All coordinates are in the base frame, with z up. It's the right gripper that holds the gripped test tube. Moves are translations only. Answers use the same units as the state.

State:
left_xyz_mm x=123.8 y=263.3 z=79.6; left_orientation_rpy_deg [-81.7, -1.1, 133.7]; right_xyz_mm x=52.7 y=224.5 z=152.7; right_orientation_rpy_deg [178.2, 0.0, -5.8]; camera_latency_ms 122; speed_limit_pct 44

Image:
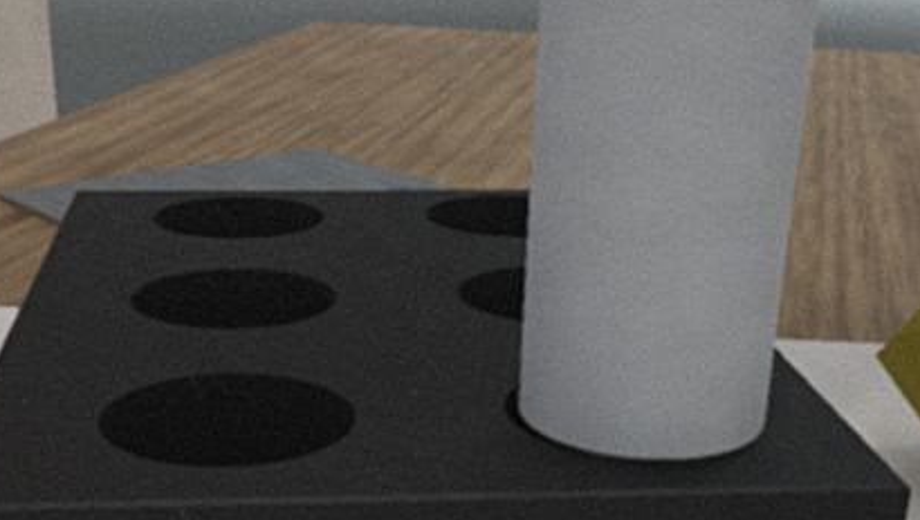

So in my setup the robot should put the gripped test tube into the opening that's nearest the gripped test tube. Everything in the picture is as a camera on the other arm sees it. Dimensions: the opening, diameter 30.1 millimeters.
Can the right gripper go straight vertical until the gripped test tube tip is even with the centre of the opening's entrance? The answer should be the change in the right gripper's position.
x=0.0 y=0.0 z=-0.1
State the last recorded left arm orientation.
[-81.7, -1.1, 133.7]
